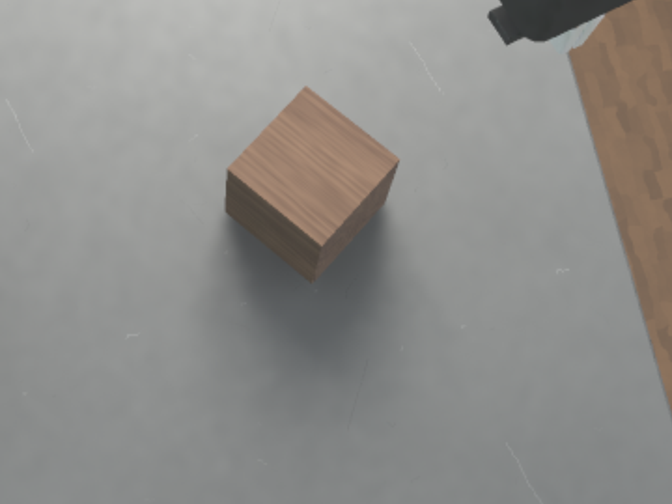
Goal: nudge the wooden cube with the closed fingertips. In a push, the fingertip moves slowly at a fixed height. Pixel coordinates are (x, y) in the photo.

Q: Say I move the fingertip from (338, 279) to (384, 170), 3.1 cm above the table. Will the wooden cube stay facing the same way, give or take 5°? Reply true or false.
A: false

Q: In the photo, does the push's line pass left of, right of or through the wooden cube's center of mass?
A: Right of it
